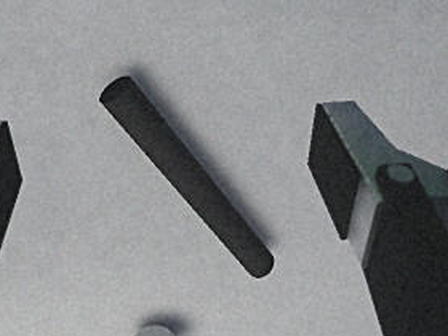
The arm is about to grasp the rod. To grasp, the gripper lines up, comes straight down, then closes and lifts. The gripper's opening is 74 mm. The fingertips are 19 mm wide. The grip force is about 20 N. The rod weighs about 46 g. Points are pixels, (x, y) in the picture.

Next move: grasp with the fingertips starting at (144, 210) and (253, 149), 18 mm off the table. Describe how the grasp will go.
It slips out as the fingers close.
